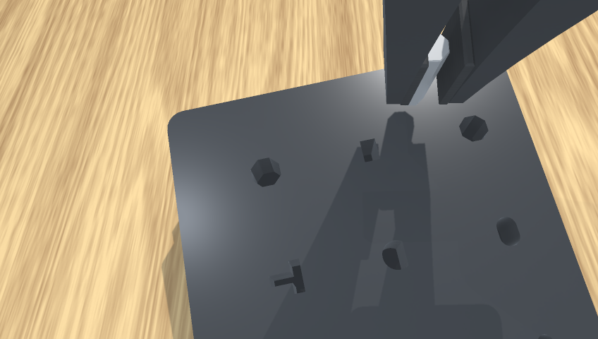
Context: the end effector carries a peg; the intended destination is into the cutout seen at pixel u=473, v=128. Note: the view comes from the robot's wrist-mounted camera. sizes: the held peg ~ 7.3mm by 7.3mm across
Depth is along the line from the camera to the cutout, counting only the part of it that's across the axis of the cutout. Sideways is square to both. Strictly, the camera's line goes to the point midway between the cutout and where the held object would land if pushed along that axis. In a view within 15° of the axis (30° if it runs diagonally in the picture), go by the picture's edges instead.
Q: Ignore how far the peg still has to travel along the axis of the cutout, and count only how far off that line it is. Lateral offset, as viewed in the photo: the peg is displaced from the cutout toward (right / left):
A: Left
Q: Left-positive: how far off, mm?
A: 20 mm
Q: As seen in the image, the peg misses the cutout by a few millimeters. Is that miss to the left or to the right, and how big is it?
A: To the left, 20 mm
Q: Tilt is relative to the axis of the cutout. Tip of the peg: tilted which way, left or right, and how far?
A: 4° to the left
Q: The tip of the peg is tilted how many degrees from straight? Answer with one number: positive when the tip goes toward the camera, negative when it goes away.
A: -2°
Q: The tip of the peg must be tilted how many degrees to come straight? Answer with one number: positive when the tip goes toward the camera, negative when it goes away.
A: +2°
